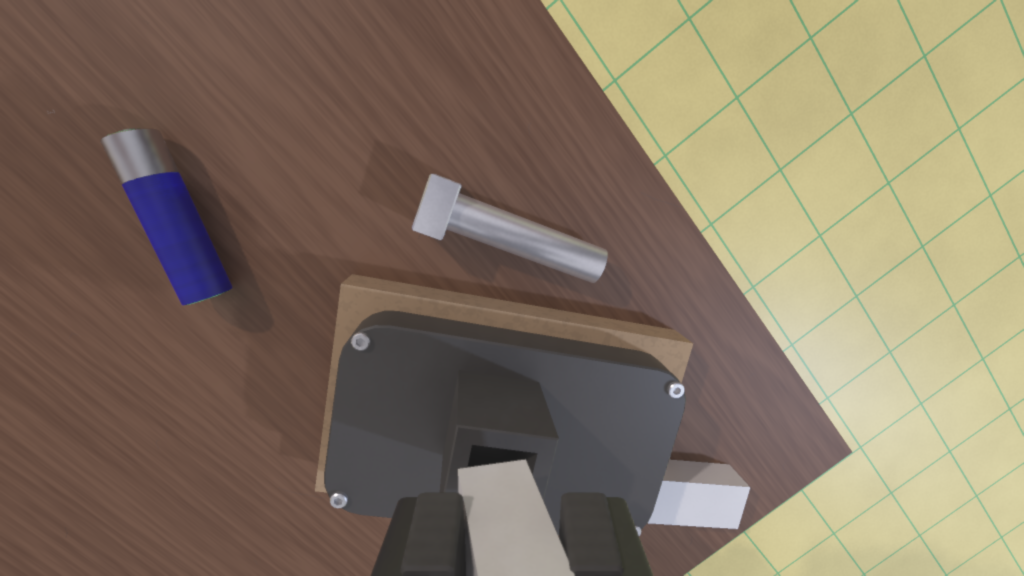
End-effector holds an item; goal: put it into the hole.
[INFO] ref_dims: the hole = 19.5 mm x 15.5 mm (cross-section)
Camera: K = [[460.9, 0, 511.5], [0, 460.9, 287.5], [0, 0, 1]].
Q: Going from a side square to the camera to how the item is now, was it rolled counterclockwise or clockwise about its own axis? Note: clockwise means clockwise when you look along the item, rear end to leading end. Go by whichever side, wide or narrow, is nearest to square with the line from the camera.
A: clockwise
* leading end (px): (492, 500)
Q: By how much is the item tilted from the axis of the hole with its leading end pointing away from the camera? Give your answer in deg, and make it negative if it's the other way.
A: -2
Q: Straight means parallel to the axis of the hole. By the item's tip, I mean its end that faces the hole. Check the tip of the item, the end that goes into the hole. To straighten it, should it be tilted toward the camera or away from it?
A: Away from it
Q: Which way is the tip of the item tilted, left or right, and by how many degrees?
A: Left, 7 degrees
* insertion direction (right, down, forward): [-0.09, -0.23, 0.97]
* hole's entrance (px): (496, 485)
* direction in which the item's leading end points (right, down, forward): [-0.22, -0.25, 0.94]
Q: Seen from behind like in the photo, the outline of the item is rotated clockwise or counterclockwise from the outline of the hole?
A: counterclockwise
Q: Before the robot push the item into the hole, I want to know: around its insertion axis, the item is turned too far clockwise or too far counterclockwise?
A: Too far counterclockwise
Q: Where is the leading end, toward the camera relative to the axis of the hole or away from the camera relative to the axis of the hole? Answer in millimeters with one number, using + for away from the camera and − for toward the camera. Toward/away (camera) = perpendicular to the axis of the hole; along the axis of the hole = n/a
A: -4
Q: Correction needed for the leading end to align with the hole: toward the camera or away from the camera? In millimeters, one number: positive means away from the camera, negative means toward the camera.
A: +4
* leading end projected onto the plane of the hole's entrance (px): (490, 471)
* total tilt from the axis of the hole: 8°
